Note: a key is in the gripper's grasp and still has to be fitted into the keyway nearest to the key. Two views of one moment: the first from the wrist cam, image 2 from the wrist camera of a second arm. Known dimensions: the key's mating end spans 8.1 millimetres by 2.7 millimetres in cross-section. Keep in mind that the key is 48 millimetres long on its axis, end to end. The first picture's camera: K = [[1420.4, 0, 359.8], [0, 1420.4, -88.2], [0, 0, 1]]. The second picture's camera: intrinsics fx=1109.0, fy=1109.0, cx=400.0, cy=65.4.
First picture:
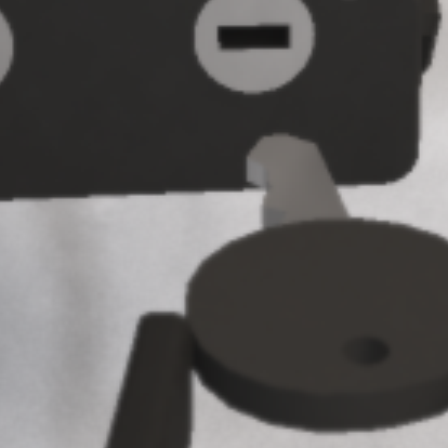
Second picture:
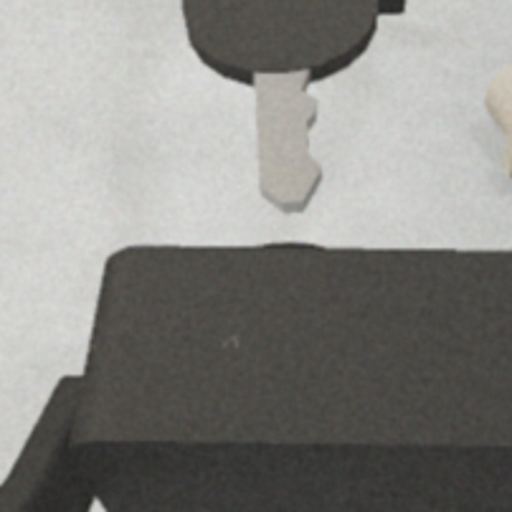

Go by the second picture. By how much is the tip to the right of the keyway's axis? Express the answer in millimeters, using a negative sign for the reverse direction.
-1

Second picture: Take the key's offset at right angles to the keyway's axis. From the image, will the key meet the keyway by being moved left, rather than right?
No

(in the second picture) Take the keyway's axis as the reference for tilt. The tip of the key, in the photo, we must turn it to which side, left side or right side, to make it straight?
left

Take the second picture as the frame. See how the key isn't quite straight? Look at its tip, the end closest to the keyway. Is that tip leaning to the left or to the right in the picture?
Right

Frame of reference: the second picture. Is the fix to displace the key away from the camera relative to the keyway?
No

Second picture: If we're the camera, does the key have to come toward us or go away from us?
toward us
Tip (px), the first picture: (274, 146)
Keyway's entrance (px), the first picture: (254, 37)
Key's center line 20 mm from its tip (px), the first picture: (311, 236)
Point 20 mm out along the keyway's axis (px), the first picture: (263, 108)
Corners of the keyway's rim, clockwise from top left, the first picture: (218, 26), (290, 24), (290, 48), (218, 50)
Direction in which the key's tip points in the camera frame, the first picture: [-0.24, -0.29, 0.93]
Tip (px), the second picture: (293, 207)
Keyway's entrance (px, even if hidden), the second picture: (294, 273)
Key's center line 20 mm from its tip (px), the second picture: (285, 79)
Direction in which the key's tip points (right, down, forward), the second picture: [0.11, 0.78, -0.62]
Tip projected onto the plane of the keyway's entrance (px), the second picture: (285, 304)
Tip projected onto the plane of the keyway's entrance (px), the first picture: (267, 97)
